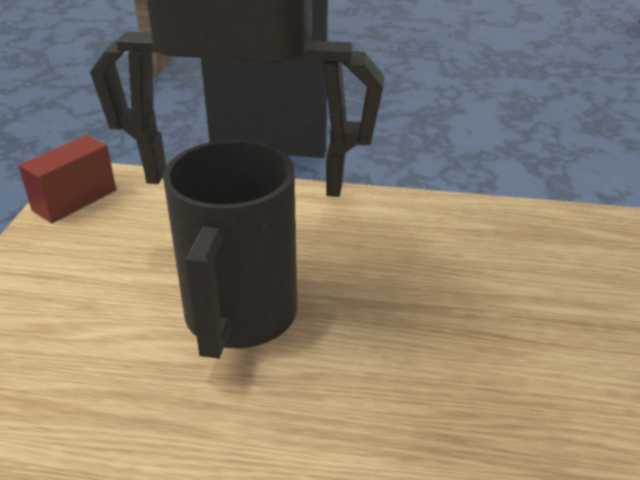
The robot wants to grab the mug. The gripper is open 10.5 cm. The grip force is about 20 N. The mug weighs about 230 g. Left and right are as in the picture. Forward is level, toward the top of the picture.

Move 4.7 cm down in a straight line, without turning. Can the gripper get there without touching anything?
Yes
